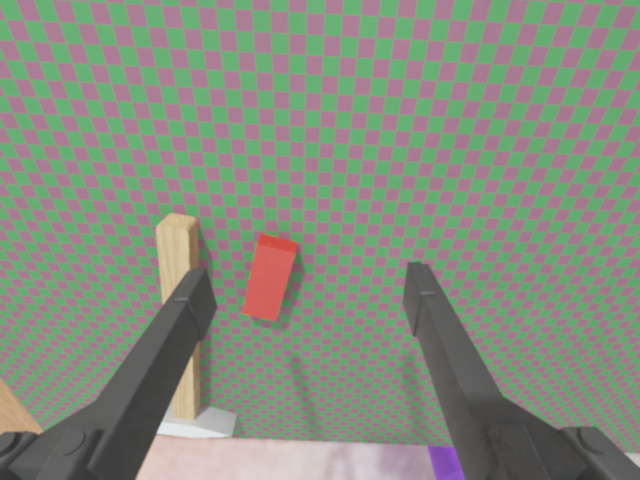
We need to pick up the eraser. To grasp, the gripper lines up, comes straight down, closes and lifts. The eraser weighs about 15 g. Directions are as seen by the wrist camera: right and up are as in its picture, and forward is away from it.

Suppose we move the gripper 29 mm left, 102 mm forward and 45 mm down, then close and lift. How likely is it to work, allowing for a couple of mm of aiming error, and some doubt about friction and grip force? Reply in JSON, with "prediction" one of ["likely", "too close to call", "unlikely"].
{"prediction": "unlikely"}

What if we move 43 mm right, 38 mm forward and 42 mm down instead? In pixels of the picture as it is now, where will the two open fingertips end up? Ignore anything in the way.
(319, 354) and (466, 352)

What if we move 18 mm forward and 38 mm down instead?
(226, 364) and (393, 361)
